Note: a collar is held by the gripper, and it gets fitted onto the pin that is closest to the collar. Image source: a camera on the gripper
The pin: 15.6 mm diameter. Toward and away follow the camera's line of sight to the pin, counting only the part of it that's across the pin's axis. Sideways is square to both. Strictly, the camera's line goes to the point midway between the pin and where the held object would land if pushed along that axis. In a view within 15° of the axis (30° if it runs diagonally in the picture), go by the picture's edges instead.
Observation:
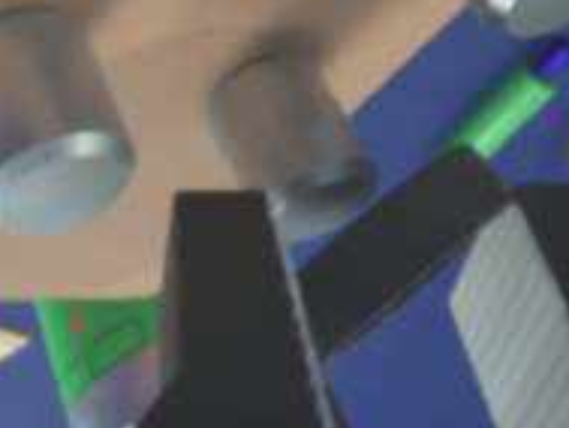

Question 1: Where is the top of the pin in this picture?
(323,210)

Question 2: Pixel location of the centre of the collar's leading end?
(362,233)

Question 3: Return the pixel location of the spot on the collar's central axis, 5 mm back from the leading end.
(398,276)

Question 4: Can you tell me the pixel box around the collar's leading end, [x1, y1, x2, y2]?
[254, 141, 468, 322]

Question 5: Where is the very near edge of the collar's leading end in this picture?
(361,213)

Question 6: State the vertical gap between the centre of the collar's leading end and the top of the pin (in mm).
6.2 mm

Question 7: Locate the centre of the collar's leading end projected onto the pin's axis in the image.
(351,262)

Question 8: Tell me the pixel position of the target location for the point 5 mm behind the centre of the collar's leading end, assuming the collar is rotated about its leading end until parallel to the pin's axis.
(388,279)

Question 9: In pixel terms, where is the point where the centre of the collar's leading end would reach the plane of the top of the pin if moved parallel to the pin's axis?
(332,180)

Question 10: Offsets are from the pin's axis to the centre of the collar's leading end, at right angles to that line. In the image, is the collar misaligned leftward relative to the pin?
No

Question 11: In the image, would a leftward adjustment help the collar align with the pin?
Yes

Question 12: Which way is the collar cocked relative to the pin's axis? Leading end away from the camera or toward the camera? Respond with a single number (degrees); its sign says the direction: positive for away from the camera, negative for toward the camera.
-14

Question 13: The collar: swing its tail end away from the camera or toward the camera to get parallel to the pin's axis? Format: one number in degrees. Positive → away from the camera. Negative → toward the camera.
-14

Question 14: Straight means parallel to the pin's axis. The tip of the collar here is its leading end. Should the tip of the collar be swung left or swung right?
It should be swung right.

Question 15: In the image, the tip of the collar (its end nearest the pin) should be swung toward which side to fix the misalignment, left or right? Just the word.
right

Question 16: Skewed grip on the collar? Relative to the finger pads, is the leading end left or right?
left

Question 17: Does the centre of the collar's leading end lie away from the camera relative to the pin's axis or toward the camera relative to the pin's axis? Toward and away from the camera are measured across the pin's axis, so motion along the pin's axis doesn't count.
toward

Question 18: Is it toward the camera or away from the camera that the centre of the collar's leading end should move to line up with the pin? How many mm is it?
away, 6.1 mm
